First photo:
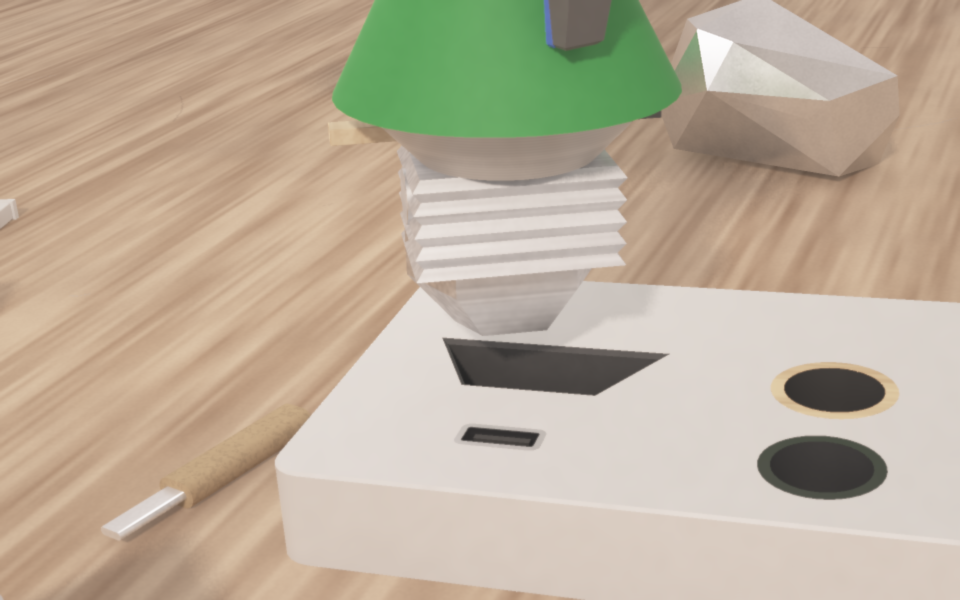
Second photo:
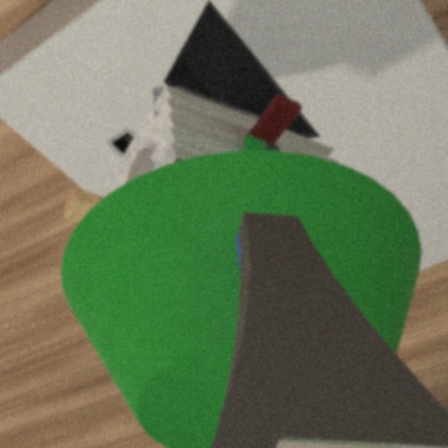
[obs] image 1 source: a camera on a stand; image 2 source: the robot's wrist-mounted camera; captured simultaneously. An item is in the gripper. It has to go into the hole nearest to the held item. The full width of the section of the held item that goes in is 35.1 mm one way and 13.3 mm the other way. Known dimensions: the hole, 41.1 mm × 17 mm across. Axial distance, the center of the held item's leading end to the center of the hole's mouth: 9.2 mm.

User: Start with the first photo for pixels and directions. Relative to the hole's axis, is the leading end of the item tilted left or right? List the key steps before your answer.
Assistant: Leading end at x=511, y=325
50 mm back along its center line: x=505, y=47
If it were straight, that would be at x=495, y=47
The difference has a component of 10.5 px right
At about 6.09 px/mm, that's 10.5 / 6.09 = 1.7 mm
Its rear end leans asin(1.7 / 50) = 2° that way, so its leading end points left
Final answer: left
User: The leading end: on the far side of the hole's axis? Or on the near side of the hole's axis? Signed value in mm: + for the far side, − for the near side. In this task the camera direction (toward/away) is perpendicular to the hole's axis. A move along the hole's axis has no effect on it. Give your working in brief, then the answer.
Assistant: The first photo: leading end at x=511, y=325, hole at x=540, y=367
The second photo: leading end at x=213, y=115, hole at x=231, y=95
Let g be the gap along the axis, d the offset away from the first photo's camera, and s the offset to the right in the first photo
s ≈ -4.9 mm
In the first photo it looks 7.7 mm out along the axis: 0.9 g + 0.44 d = 7.7
In the second photo it looks 3.3 mm out along the axis: 0.59 g - 0.55 d + 0.59 s = 3.3
Solving: g = 9.2 mm, d = -1.4 mm
Final answer: -1.4
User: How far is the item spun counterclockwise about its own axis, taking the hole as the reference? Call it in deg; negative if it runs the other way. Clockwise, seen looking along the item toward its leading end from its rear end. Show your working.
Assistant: Across its leading end, its midline runs from x=461, y=329 to x=560, y=320
Matched to the hole, that would run from x=463, y=320 to x=560, y=329
So it's rolled about 26° counterclockwise
Final answer: 26
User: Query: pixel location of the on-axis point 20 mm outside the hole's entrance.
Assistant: x=535, y=264
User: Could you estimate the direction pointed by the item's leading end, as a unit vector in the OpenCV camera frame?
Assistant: [0.03, 0.92, 0.40]
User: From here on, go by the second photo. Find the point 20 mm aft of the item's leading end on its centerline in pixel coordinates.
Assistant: x=224, y=182
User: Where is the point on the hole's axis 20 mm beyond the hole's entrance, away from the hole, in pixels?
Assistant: x=241, y=155
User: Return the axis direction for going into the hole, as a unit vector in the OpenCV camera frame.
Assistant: [0.02, -0.67, 0.74]
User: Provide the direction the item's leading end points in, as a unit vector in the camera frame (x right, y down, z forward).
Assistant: [-0.01, -0.68, 0.73]
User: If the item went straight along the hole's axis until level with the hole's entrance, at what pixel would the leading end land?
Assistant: x=210, y=88
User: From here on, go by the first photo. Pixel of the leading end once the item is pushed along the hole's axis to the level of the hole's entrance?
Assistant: x=514, y=371
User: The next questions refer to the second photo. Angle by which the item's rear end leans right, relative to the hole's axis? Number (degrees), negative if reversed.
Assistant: 1
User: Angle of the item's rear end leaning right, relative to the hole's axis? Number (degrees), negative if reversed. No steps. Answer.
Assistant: 1
